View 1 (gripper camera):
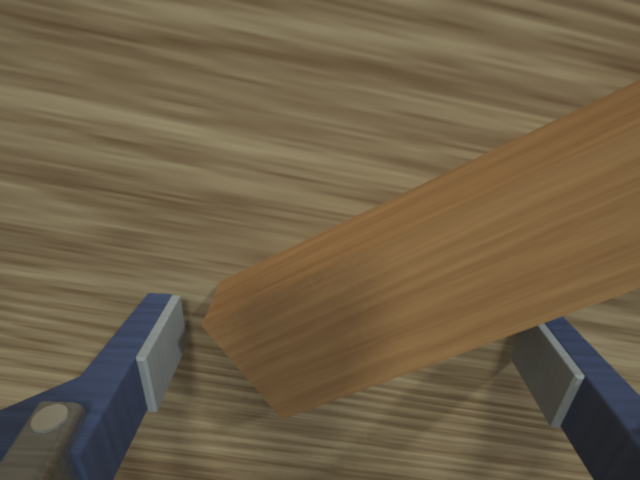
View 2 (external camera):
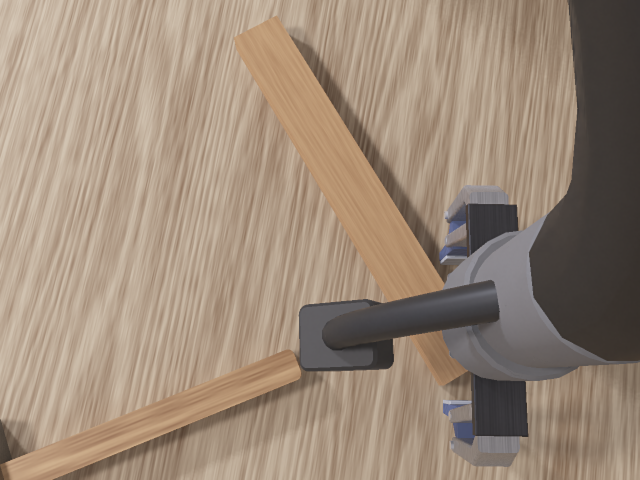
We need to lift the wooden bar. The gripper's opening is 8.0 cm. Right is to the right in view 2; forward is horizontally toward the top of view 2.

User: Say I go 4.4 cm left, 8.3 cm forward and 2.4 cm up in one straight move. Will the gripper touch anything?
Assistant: Yes
